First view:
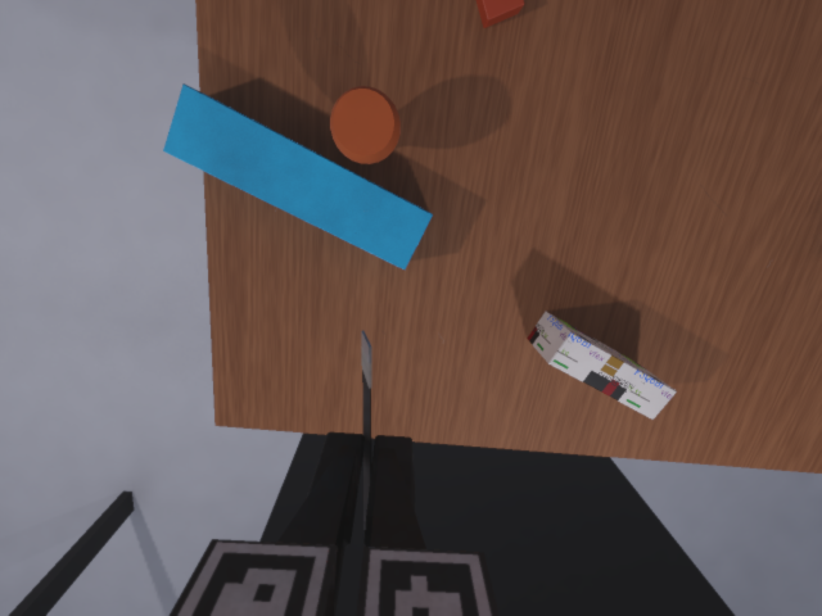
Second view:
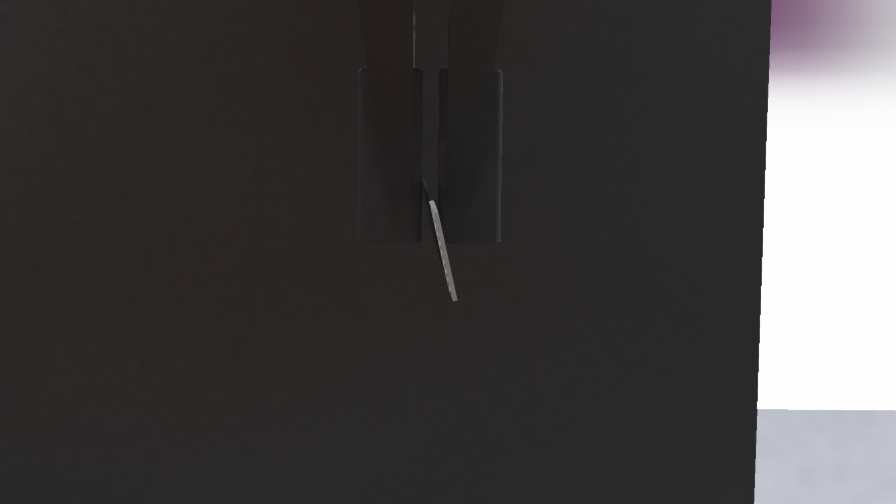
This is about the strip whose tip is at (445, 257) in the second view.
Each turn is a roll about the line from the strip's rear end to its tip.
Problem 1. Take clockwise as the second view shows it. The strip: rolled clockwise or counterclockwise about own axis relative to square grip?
Counterclockwise
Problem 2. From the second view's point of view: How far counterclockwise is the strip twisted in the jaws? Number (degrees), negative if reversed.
+13
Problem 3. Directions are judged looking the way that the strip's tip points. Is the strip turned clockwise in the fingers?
Yes
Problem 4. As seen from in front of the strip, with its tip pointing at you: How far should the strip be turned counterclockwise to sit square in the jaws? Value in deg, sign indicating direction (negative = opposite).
-13
